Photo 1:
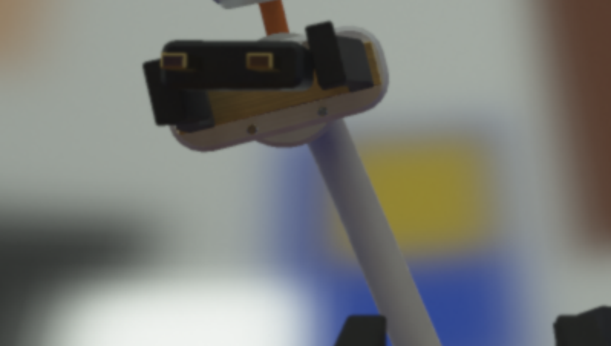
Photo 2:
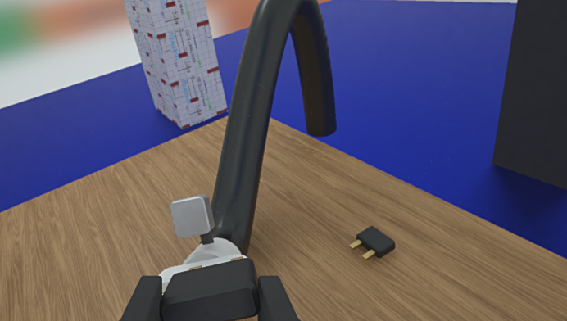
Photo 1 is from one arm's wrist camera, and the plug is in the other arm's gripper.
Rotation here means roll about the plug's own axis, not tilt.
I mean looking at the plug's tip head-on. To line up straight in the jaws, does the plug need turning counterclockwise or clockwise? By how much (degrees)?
14.2 degrees counterclockwise
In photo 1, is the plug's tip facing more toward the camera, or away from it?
toward
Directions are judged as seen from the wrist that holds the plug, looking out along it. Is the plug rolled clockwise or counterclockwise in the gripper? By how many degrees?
14.2 degrees counterclockwise
